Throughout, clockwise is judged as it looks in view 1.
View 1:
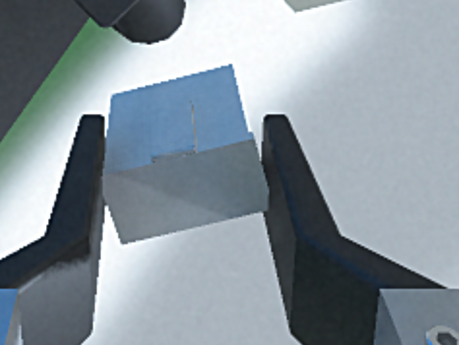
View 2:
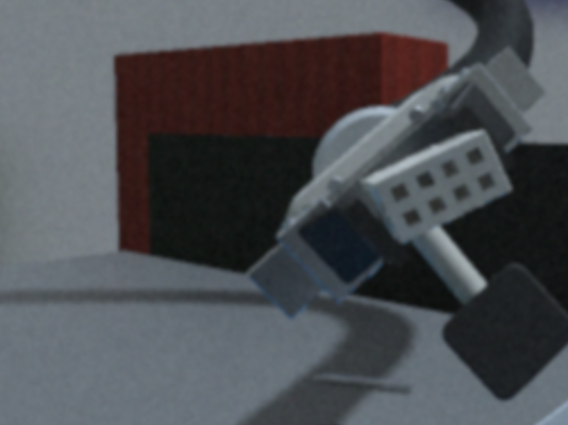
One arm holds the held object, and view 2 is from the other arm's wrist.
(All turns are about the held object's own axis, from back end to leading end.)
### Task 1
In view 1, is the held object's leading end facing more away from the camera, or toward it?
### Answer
away
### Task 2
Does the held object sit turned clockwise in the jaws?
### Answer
no
